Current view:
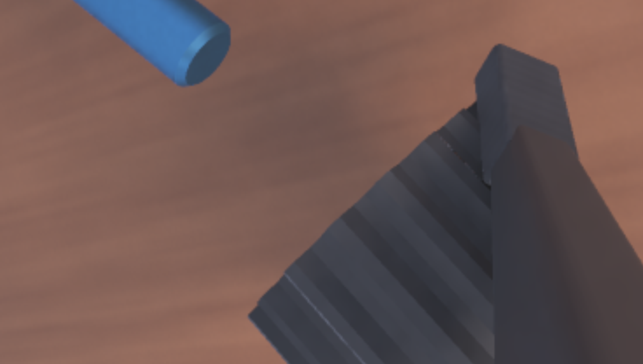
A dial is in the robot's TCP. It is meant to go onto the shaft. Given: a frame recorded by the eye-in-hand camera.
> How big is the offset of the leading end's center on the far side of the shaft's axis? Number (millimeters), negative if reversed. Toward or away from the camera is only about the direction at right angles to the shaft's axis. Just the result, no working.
+1.2
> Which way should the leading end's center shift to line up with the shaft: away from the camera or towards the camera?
Towards
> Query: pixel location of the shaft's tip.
[208, 59]
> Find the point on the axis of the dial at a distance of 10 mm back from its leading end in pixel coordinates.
[431, 279]
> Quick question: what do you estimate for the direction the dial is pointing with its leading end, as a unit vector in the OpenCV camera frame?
[-0.68, -0.71, 0.19]
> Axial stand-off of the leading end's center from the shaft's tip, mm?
24.3 mm
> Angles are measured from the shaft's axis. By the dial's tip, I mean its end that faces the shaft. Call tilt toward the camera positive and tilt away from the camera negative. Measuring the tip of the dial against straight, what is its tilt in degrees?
+6°
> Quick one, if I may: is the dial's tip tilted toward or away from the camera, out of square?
Toward
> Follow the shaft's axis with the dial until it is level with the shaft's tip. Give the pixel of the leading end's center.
[200, 76]
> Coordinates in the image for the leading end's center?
[366, 208]
